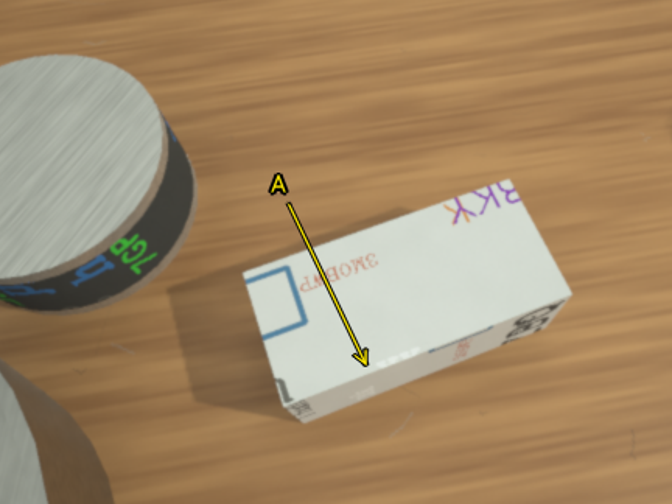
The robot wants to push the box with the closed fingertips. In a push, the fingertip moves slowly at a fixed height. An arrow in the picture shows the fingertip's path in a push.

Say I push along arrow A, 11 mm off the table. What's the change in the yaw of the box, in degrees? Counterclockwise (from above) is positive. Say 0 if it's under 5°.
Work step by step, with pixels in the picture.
The push goes from (288, 204) to (365, 363).
In the picture, it goes mostly down.
The center of mass is at (405, 302). Projected to the push's height, it's at (405, 308).
The push's line passes left of the center of mass.
Pushing down, left of the center of mass, turns it counterclockwise.
Answer: 58
